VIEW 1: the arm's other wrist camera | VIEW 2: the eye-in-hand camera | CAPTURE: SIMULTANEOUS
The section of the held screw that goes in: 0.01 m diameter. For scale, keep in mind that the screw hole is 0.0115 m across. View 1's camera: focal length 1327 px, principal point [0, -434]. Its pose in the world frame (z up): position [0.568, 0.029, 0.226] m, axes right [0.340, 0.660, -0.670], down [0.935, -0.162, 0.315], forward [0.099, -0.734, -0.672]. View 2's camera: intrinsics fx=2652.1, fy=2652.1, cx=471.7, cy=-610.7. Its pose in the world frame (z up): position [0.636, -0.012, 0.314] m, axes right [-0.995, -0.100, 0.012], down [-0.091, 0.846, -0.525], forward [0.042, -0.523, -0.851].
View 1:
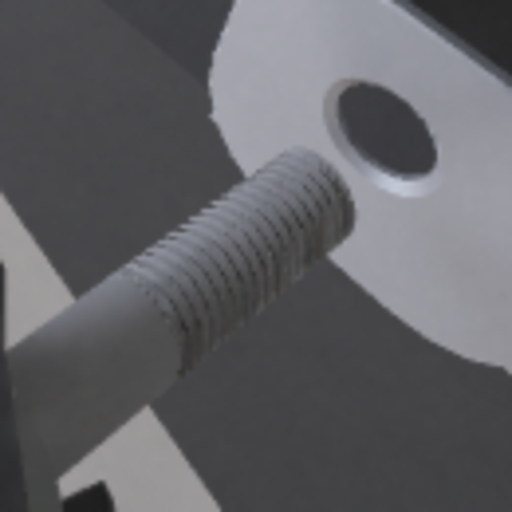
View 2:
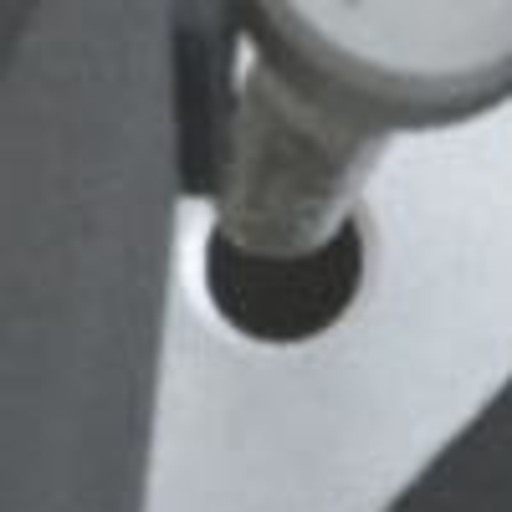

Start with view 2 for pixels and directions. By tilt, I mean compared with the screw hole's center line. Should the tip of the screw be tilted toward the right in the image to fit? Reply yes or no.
yes
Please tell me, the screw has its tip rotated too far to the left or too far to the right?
Too far to the left.
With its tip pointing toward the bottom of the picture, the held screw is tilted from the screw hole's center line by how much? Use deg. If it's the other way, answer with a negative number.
0
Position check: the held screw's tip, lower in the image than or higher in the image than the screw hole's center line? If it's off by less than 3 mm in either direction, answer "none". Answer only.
none
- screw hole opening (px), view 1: [381, 137]
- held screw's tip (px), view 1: [316, 193]
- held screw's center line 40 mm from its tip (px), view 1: [31, 413]
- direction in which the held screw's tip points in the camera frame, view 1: [0.74, -0.13, 0.66]
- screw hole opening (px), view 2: [282, 256]
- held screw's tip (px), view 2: [276, 185]
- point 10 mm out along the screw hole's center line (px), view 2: [275, 219]
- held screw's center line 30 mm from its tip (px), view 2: [350, 46]
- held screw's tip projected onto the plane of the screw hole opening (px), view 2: [284, 222]
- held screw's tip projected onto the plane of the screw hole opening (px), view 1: [363, 135]
